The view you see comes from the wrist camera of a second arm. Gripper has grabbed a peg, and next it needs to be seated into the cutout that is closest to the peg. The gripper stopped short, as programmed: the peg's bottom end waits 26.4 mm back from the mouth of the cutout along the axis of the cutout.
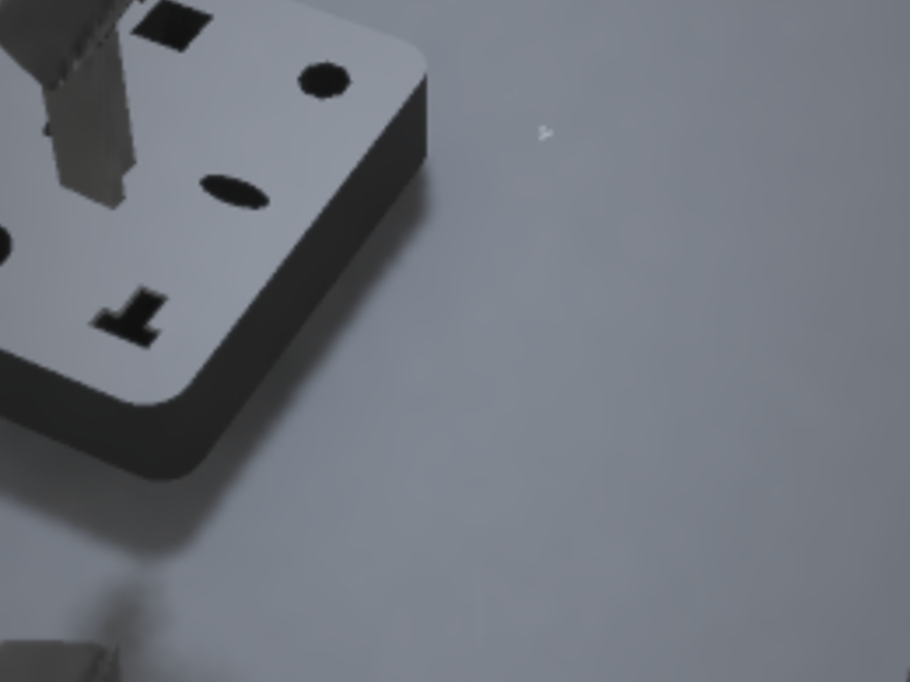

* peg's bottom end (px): [106, 180]

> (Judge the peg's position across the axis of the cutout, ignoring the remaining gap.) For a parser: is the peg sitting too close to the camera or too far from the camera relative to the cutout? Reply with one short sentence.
It is too close to the camera.

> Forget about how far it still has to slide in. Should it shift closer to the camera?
No

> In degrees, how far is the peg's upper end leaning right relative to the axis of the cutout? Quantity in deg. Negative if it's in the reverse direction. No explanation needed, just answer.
+2

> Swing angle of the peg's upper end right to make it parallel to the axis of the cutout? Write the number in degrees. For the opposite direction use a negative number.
-2
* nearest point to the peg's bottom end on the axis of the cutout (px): [107, 173]
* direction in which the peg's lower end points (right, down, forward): [-0.05, 0.50, 0.87]
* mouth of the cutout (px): [136, 313]
